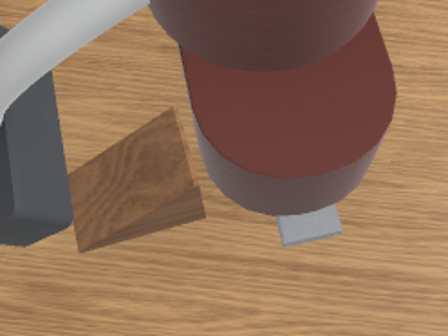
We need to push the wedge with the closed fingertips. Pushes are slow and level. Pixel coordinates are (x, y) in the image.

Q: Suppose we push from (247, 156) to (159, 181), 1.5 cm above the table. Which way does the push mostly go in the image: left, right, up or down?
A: left

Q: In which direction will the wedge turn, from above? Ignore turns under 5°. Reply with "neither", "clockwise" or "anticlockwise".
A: neither
